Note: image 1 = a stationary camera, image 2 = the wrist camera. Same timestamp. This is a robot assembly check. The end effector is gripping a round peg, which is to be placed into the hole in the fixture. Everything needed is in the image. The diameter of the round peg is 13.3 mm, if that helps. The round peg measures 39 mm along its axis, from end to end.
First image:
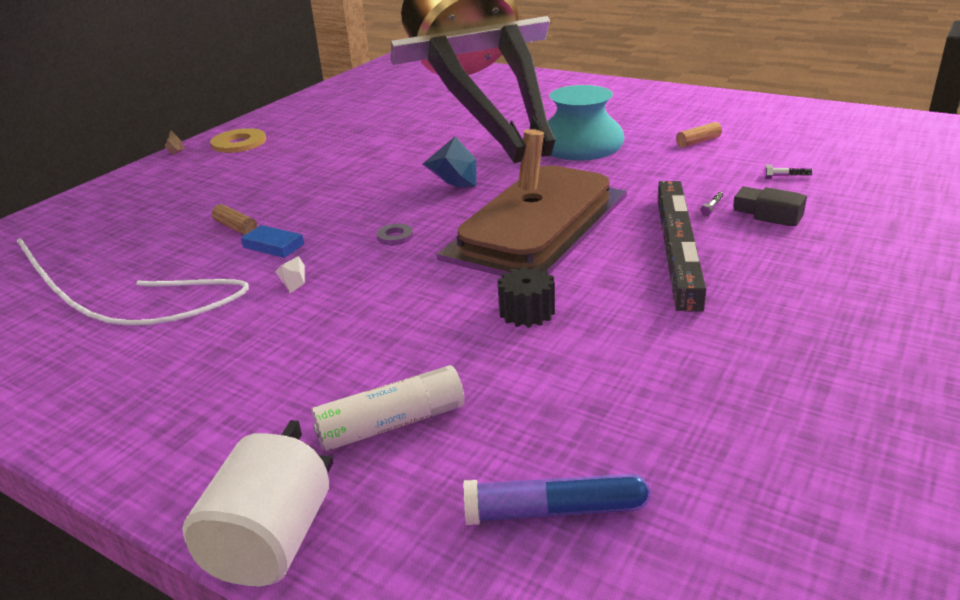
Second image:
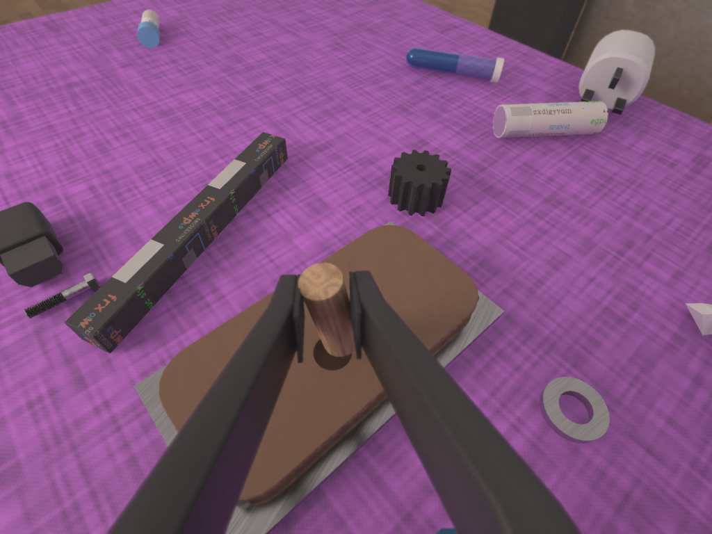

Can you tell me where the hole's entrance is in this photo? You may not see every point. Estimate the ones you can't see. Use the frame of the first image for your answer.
[531, 197]

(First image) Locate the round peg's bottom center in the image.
[527, 186]

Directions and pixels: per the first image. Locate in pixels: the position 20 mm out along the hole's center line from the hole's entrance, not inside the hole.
[531, 170]

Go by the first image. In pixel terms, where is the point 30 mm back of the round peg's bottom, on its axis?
[532, 144]

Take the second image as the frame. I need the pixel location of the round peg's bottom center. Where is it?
[341, 339]

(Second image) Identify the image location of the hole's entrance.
[332, 352]

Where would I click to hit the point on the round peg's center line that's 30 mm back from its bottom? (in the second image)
[325, 296]

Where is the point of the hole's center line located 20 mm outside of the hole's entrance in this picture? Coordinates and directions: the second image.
[331, 326]

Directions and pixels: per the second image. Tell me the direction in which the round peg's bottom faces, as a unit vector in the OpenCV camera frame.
[0.13, 0.59, 0.80]

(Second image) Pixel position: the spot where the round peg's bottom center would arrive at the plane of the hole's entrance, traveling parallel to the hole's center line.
[341, 350]

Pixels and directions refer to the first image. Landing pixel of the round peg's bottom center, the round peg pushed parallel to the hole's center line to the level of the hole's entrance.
[527, 198]

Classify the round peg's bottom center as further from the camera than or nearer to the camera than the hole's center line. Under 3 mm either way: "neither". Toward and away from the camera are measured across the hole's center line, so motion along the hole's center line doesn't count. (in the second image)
neither

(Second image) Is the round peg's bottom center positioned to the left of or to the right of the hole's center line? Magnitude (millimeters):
Right, 3.3 mm

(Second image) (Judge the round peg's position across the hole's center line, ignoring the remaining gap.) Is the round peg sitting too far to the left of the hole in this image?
No
